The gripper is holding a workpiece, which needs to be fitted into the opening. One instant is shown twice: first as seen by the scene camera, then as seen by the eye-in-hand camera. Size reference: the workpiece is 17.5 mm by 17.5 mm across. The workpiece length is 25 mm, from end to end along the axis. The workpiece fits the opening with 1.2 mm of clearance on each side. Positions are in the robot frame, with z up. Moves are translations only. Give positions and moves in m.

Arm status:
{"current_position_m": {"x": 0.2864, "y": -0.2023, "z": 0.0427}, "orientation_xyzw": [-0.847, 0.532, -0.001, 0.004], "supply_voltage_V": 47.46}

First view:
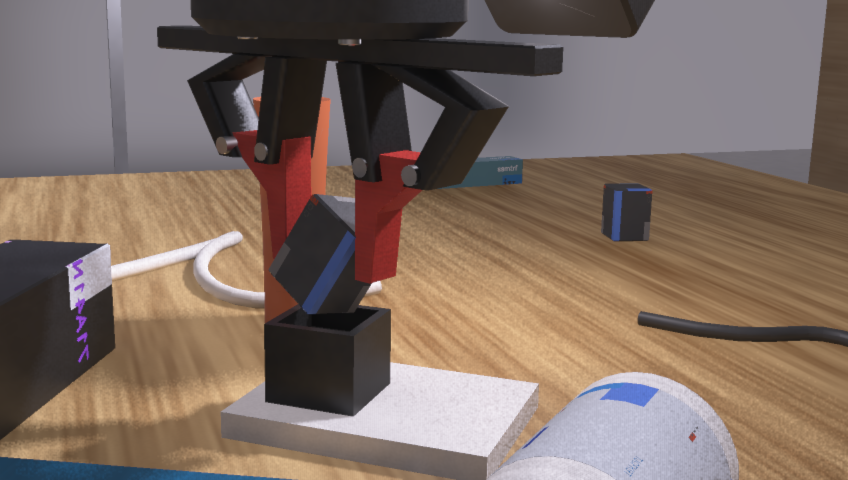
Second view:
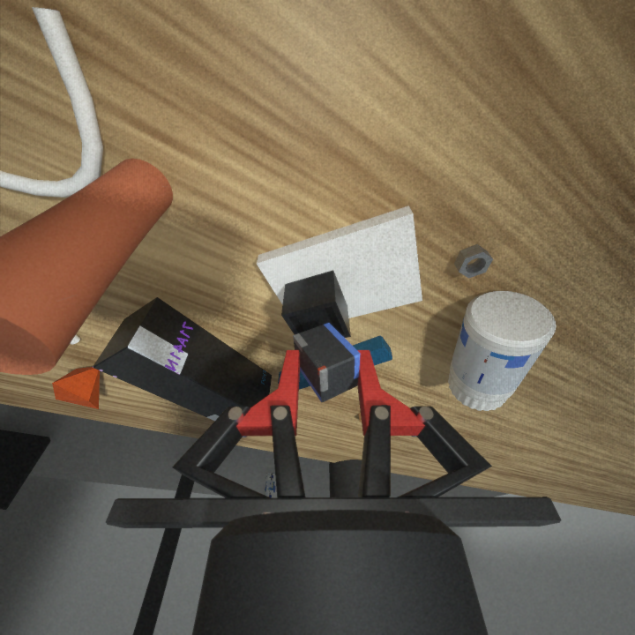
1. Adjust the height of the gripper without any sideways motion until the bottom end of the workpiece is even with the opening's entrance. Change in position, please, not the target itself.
{"x": 0.0000, "y": 0.0000, "z": -0.0066}
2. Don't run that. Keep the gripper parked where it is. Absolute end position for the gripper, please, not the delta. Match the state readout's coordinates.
{"x": 0.2864, "y": -0.2023, "z": 0.0427}
